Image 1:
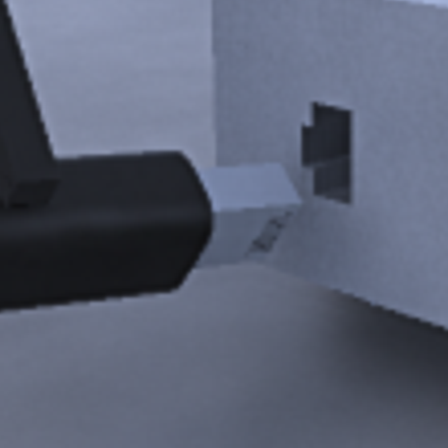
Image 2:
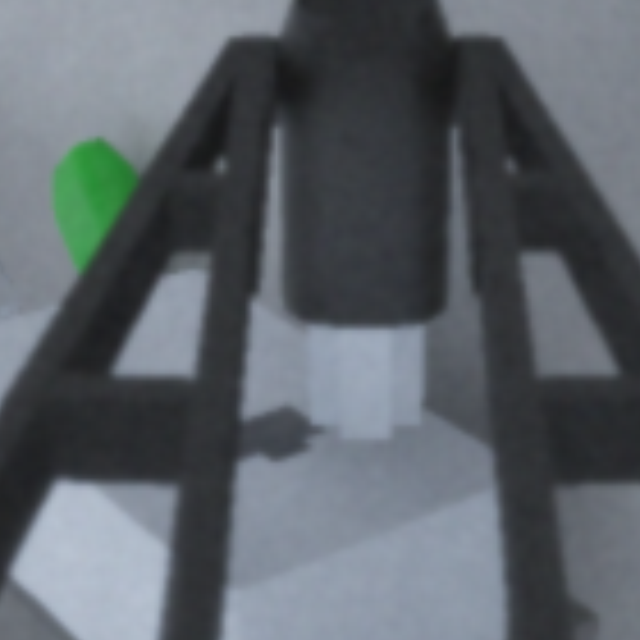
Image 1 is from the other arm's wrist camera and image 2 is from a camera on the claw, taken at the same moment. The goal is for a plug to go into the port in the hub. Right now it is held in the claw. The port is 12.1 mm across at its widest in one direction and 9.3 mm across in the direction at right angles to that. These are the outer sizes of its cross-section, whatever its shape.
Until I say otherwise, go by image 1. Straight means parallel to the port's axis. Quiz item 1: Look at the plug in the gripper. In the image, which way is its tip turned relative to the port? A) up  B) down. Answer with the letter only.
B
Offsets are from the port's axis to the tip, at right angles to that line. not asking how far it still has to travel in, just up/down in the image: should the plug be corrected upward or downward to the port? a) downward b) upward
b
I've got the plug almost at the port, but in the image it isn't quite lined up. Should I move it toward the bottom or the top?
top
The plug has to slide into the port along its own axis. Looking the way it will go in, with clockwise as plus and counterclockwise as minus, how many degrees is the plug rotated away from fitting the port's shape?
+38°
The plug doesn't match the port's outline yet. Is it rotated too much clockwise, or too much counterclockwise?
It's rotated too much clockwise.
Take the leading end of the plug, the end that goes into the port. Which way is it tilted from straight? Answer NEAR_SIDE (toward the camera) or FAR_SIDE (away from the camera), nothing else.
NEAR_SIDE
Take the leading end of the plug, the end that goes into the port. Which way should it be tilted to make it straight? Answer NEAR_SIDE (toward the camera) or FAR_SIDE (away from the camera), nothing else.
FAR_SIDE
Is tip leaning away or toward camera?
toward
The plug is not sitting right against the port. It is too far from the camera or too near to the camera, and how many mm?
Too far from the camera, by 9.5 mm.
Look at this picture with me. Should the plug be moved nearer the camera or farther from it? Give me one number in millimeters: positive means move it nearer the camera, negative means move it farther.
+9.5 mm
